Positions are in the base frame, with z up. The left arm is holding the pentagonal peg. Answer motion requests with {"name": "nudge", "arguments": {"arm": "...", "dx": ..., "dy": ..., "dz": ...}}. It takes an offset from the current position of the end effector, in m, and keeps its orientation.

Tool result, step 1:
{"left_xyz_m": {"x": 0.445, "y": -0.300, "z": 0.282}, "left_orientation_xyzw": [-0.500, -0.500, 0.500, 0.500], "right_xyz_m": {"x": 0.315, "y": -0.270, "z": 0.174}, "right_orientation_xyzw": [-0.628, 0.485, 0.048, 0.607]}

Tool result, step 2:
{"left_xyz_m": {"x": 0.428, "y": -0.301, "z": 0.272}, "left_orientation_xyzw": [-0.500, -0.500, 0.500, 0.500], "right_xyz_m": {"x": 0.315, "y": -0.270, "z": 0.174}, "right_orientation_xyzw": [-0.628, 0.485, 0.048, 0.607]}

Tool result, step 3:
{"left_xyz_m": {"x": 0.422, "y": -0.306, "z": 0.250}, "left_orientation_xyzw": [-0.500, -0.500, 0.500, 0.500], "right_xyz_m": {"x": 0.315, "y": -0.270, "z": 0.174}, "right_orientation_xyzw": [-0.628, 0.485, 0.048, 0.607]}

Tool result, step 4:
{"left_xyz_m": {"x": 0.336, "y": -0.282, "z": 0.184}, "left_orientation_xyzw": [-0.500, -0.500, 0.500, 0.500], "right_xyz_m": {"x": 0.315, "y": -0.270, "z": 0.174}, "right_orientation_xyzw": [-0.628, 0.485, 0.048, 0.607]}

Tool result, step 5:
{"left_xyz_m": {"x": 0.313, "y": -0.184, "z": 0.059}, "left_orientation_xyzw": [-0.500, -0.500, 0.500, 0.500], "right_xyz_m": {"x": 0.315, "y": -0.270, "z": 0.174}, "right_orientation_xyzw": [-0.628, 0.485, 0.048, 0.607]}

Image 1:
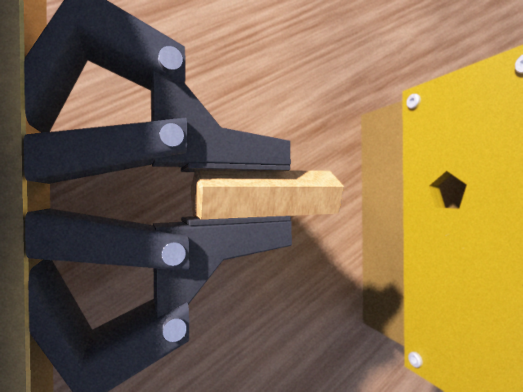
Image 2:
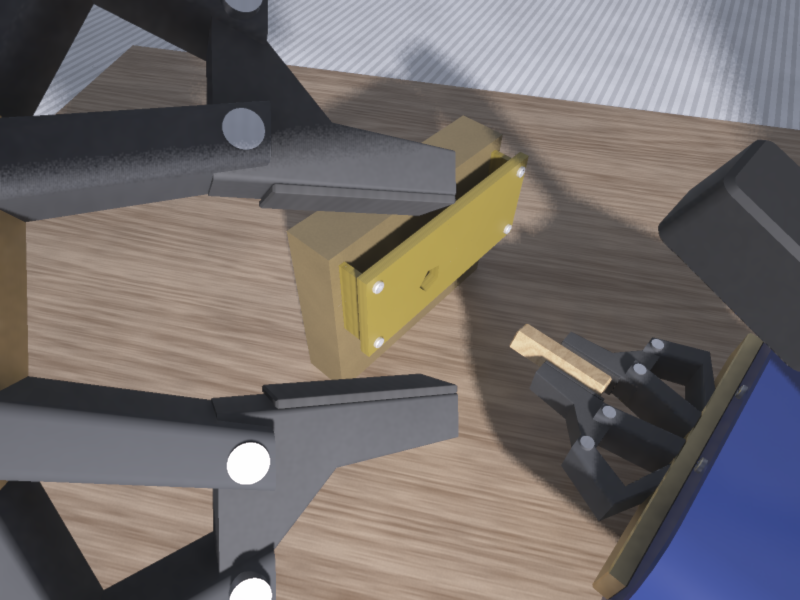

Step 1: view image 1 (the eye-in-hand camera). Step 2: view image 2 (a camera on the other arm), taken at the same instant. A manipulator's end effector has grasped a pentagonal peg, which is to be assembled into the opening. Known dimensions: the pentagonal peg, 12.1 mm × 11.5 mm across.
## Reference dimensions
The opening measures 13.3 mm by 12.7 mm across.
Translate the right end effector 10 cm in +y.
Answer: {"name": "nudge", "arguments": {"arm": "right", "dx": 0.000, "dy": 0.100, "dz": 0.000}}
